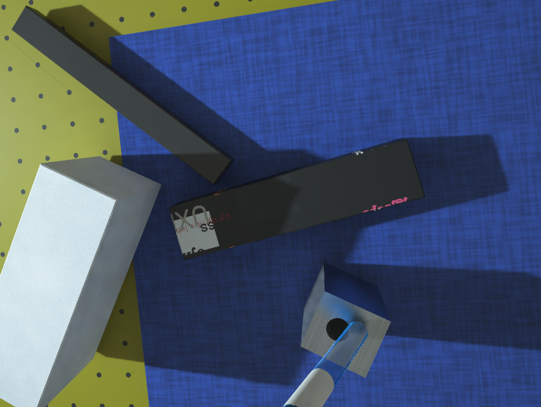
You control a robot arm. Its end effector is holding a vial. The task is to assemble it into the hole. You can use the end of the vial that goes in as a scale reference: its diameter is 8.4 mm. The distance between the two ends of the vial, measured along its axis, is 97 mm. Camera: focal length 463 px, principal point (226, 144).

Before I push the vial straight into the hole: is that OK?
No. Swing the vial's rear end 18.0 degrees right and 4.6 degrees farther from the camera, pivoting on its tip. Move the vial 8 mm left. Then slide it straight in.
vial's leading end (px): (358, 330)
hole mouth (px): (338, 329)
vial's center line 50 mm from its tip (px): (319, 384)
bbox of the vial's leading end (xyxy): [349, 321, 367, 339]
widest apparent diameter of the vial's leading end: 20 px
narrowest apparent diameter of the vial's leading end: 16 px
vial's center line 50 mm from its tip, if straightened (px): (371, 399)
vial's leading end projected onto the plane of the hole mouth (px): (357, 327)
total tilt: 18.6 degrees
